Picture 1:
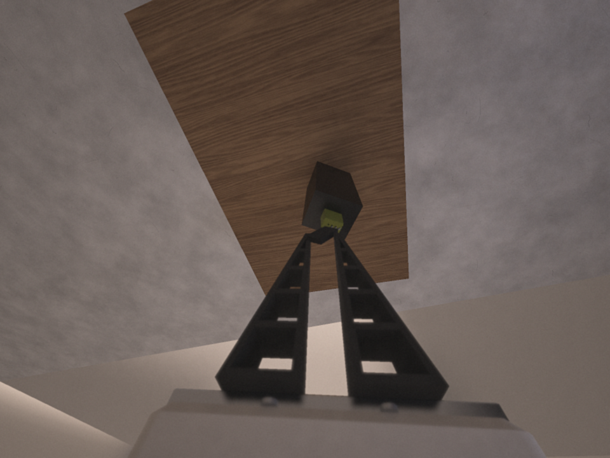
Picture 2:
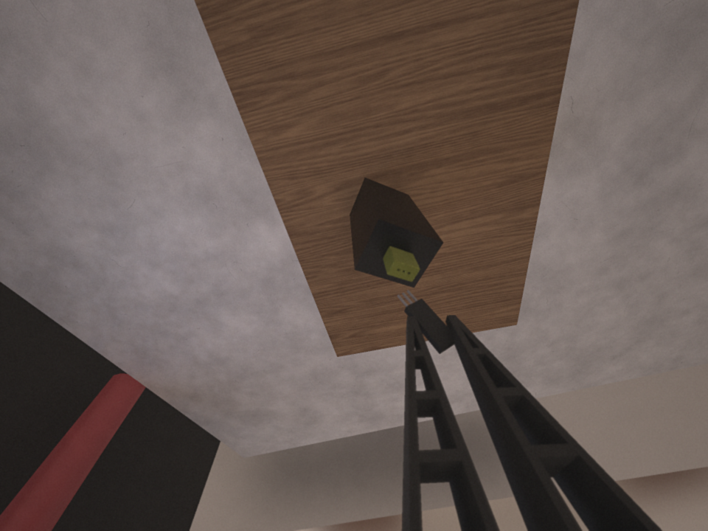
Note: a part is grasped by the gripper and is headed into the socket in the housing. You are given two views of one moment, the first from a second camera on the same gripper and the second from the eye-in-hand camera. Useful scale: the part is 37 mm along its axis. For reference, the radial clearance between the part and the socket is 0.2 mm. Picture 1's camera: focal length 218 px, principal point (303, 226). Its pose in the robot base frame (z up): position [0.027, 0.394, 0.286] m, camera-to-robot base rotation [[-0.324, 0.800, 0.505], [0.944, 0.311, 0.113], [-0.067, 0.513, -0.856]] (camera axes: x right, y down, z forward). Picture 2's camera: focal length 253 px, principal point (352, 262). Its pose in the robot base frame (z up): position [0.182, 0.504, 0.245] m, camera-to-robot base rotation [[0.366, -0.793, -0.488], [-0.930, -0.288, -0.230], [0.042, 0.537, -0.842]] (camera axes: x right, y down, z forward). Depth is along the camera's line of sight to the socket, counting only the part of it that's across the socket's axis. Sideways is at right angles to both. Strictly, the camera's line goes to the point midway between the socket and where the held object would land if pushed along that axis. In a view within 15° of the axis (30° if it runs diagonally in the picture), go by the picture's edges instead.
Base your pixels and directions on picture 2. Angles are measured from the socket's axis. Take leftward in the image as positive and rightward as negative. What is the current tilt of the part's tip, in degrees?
21°
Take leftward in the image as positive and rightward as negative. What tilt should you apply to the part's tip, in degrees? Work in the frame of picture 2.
-21°
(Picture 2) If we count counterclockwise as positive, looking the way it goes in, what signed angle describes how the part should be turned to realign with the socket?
-22°
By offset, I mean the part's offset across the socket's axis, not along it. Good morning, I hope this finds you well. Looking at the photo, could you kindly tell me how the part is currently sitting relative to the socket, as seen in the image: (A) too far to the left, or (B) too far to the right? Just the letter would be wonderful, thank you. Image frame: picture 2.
A
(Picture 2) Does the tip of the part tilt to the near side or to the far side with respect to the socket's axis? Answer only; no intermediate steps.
near side
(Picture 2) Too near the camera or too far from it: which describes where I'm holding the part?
Too far from it.
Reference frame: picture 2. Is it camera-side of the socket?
No.
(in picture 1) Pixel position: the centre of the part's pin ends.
(336, 227)
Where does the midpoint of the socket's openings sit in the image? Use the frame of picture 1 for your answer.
(332, 225)
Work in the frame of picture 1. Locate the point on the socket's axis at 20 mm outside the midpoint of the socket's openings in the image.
(333, 238)
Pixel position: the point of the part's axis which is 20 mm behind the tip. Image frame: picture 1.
(324, 233)
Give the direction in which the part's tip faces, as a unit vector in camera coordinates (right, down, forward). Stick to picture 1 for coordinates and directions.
[0.54, -0.23, 0.81]
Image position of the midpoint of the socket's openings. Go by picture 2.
(403, 271)
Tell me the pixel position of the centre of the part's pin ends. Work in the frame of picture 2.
(402, 293)
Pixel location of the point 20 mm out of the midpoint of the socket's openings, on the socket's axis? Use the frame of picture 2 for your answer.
(411, 293)
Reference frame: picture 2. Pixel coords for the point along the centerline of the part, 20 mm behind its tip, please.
(426, 320)
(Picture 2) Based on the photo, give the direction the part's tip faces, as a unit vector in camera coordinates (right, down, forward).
[-0.51, -0.65, 0.57]
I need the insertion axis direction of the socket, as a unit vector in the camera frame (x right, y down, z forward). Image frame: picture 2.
[-0.04, -0.54, 0.84]
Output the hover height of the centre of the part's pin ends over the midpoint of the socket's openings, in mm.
12.7
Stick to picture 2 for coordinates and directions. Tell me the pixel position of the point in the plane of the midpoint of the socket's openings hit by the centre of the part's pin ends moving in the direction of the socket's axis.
(398, 279)
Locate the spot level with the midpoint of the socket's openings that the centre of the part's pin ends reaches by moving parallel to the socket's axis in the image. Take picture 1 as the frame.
(335, 219)
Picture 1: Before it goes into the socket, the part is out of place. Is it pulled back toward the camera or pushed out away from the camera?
Pulled back
